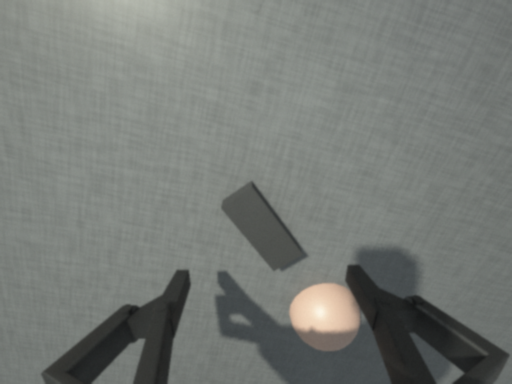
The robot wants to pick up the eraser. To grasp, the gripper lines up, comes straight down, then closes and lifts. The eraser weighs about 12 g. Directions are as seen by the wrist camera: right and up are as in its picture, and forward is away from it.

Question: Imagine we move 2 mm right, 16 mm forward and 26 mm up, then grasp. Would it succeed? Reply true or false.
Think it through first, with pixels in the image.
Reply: Open fingertips: (199, 227) and (338, 223)
Their height above the table: 6 mm
Way in: clear.
The fingers overlap it by 6 mm from their tips.
Width at the pads: 31 mm
Once gripped, the pads press on it about 5° from head-on.
Weight: about 12 g
Center of mass: (263, 227), 1 mm horizontally from the middle of where it's gripped
The pads can hold that.
Answer: true

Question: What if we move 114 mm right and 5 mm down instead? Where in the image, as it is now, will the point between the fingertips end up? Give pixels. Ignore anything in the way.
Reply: (471, 284)

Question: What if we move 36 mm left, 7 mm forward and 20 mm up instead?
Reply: (207, 238)

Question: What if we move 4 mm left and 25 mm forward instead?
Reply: (261, 262)

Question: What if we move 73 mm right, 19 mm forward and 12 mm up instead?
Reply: (381, 246)

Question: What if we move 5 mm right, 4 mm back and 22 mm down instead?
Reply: (278, 318)

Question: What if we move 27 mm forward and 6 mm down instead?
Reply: (266, 270)
